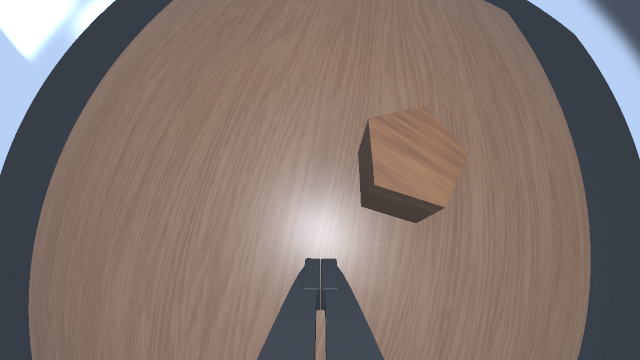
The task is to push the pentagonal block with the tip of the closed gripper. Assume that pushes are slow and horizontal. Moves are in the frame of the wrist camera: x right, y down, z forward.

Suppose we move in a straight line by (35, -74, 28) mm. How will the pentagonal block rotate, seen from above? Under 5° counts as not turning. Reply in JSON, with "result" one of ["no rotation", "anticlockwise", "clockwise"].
{"result": "clockwise"}

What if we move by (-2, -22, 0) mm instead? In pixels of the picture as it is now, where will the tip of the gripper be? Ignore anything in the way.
(317, 232)
